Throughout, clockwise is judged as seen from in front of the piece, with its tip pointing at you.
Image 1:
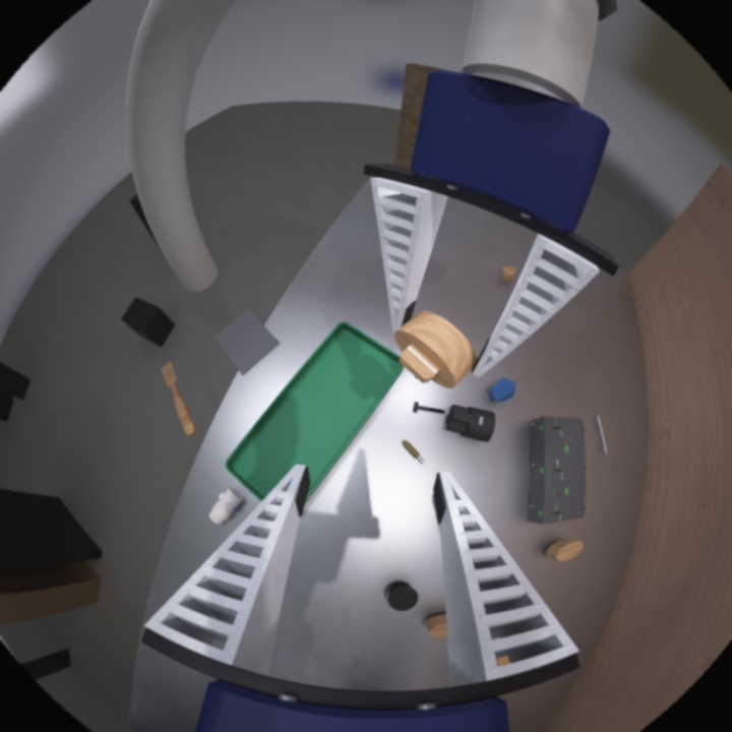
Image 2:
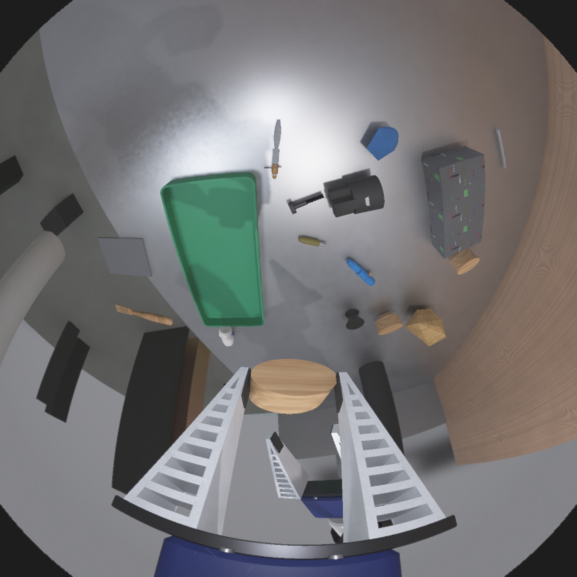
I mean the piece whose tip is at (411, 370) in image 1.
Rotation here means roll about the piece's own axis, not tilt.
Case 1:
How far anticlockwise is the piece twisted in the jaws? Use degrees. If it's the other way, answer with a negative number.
-8
